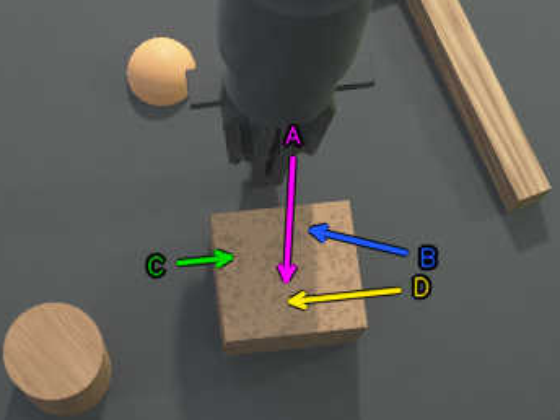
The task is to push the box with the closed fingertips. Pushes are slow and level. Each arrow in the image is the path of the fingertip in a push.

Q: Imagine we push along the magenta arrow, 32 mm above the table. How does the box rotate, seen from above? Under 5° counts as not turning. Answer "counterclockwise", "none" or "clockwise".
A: none
